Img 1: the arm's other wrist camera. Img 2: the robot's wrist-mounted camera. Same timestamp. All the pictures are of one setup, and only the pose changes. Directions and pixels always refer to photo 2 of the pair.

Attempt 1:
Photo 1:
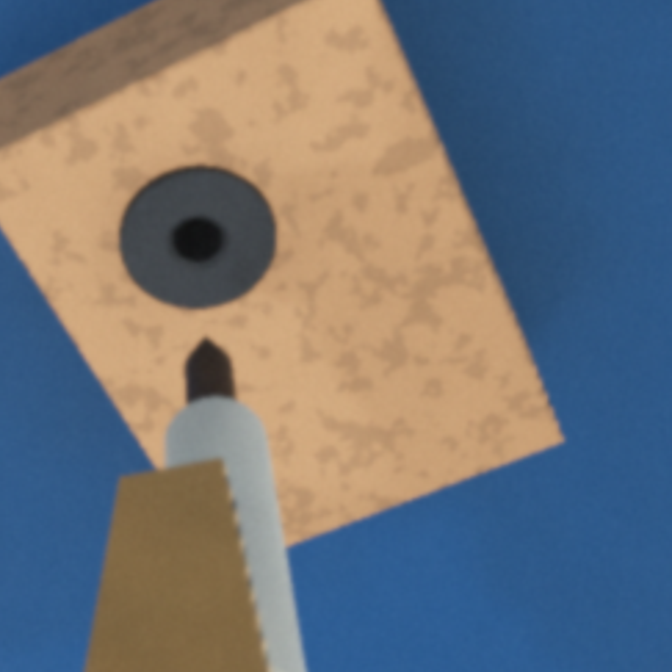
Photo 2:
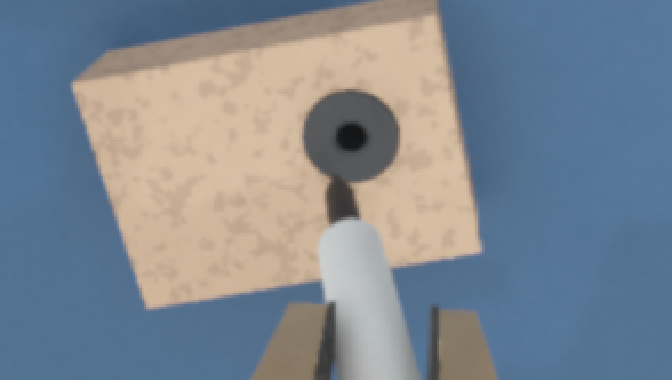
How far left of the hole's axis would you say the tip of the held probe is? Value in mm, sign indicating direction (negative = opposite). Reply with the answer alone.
2
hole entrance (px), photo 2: [350, 138]
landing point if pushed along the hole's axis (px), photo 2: [343, 138]
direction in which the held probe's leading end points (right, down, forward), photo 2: [-0.17, -0.39, 0.91]

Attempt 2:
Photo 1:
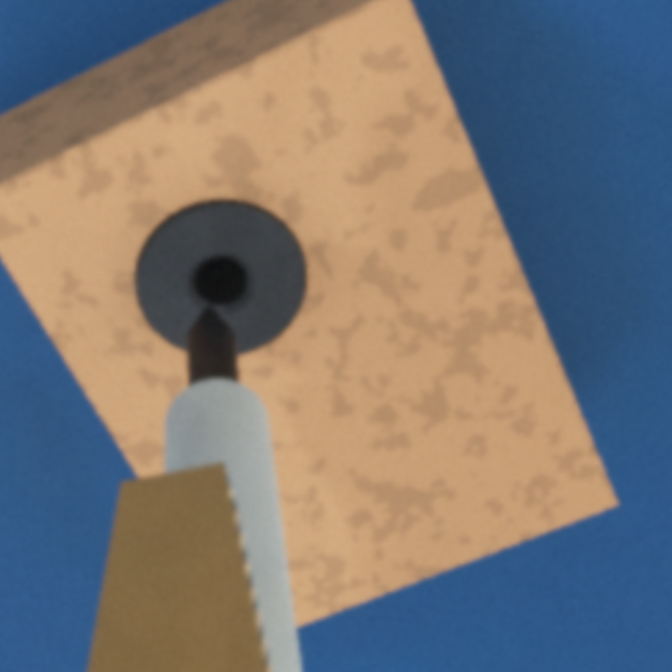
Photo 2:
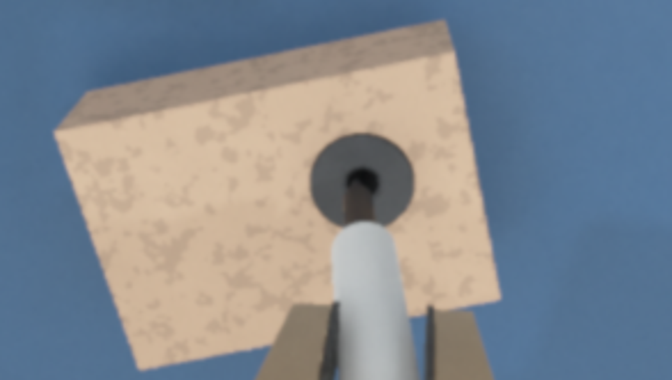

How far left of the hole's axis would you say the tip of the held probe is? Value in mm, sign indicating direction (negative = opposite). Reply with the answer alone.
1

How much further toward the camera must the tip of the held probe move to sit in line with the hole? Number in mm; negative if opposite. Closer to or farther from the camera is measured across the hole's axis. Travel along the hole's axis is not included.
-2
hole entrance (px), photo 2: [362, 185]
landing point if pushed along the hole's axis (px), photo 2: [355, 176]
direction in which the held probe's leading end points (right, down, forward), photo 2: [-0.11, -0.37, 0.92]

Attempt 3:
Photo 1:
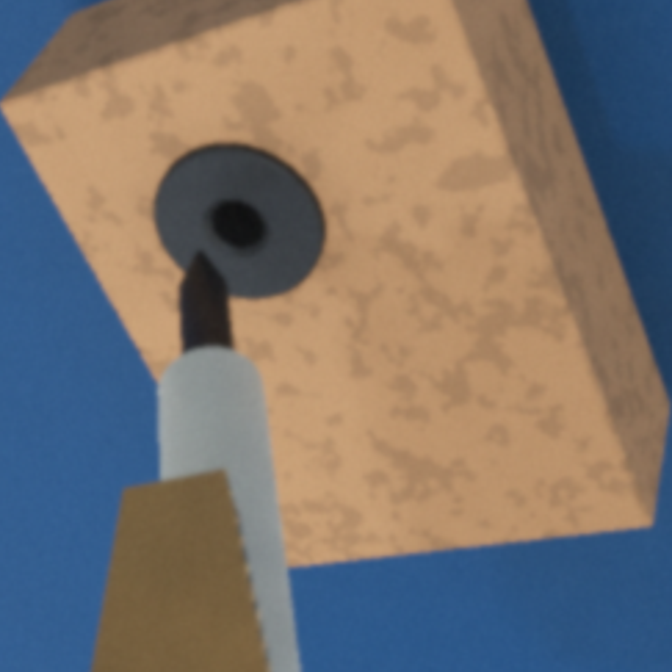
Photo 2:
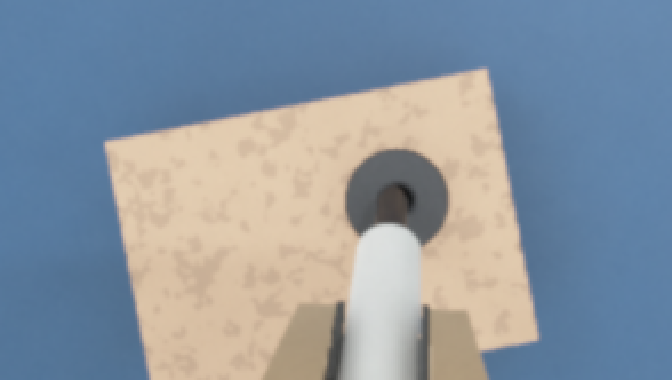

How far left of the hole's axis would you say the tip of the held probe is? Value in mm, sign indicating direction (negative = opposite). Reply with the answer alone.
0

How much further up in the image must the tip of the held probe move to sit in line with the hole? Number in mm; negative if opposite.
-3
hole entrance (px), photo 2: [396, 201]
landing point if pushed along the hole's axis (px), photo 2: [394, 184]
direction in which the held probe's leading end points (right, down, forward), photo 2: [0.00, -0.36, 0.93]

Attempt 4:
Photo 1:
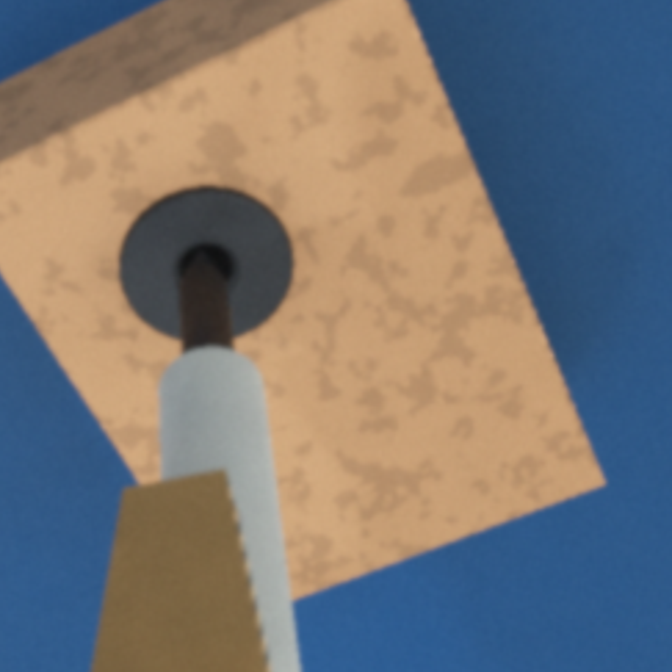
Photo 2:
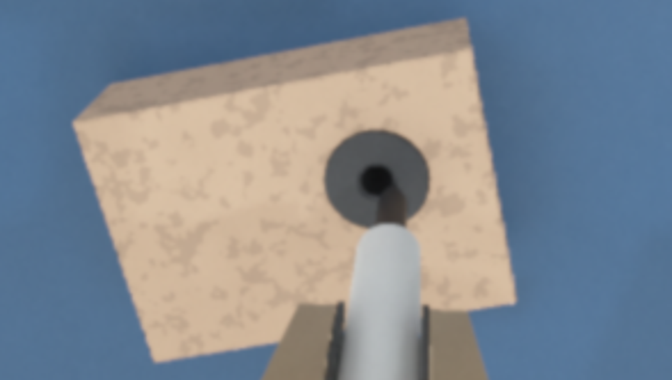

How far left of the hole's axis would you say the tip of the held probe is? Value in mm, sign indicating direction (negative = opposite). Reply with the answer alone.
-3
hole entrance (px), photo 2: [376, 182]
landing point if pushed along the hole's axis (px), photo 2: [394, 182]
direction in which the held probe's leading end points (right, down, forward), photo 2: [0.00, -0.36, 0.93]
